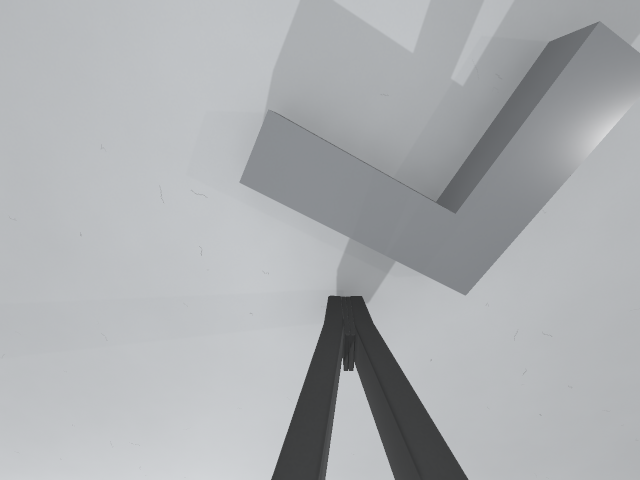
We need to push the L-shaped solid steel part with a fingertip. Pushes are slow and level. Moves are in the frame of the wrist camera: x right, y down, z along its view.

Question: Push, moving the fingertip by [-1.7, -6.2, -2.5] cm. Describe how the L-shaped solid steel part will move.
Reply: It slides, and turns clockwise by about 20° (seen from above).

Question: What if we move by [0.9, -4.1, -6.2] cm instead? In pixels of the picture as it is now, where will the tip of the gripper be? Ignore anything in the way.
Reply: [409, 211]

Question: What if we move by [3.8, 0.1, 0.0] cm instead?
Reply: [425, 315]

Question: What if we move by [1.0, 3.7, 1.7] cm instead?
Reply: [359, 372]
